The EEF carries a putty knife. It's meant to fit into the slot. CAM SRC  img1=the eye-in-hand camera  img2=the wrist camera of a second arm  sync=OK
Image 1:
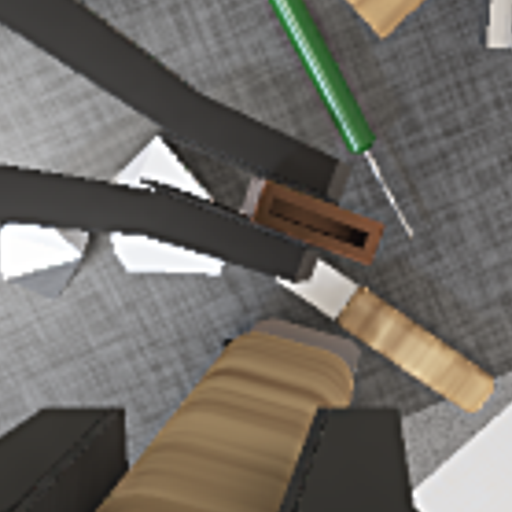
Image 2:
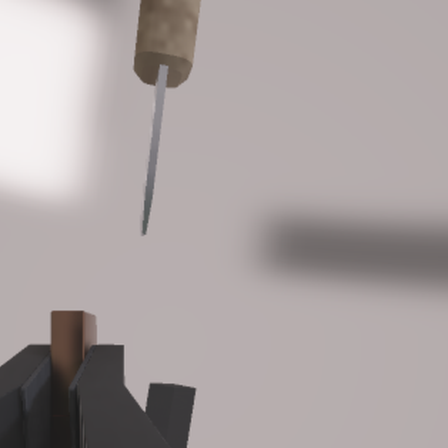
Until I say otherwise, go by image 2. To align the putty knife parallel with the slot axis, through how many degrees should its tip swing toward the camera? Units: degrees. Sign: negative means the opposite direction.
10
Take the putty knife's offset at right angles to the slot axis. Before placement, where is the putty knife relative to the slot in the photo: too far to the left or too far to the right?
It's too far to the right.
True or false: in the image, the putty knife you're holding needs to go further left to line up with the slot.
True
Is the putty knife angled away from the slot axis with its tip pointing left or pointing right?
left
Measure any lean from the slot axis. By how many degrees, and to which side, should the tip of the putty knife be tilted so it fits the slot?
6° to the right
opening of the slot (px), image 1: (319, 223)
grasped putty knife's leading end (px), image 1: (312, 332)
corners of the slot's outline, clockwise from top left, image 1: (273, 196), (369, 232), (363, 249), (267, 213)
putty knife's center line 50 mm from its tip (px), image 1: (269, 417)
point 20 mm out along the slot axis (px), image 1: (332, 230)
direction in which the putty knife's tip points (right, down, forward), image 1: [-0.01, -0.26, 0.97]
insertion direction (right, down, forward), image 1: [-0.20, -0.20, 0.96]
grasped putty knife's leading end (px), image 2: (142, 235)
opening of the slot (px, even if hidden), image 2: (75, 313)
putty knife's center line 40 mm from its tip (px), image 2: (163, 53)
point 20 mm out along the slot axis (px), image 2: (75, 226)
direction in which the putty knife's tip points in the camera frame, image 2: [-0.13, 0.98, 0.17]
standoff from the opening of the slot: 19 mm
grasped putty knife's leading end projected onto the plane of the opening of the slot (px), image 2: (142, 313)
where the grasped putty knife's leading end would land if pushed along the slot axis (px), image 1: (301, 317)
